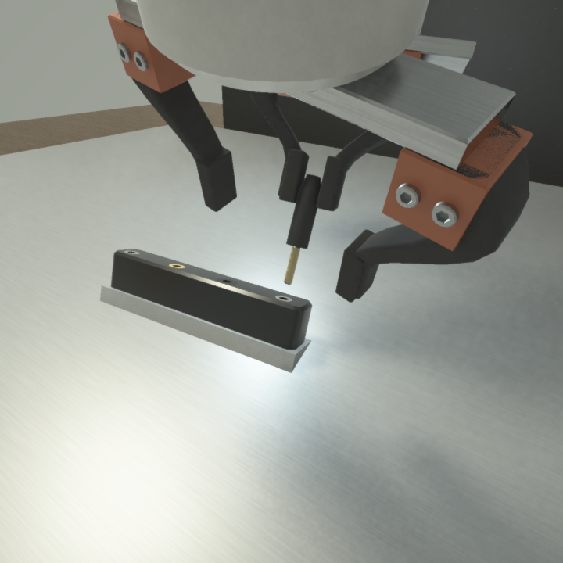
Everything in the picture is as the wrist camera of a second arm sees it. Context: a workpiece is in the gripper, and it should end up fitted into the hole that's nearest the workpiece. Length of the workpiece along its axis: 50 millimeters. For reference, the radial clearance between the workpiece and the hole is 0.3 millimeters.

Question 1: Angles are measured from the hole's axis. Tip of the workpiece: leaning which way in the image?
Left
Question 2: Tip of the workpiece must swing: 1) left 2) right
2
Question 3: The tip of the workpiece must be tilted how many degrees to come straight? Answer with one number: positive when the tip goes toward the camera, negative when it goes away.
-4°
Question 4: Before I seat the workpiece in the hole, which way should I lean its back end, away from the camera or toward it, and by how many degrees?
Toward the camera, by 4 degrees.
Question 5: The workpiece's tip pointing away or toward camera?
toward
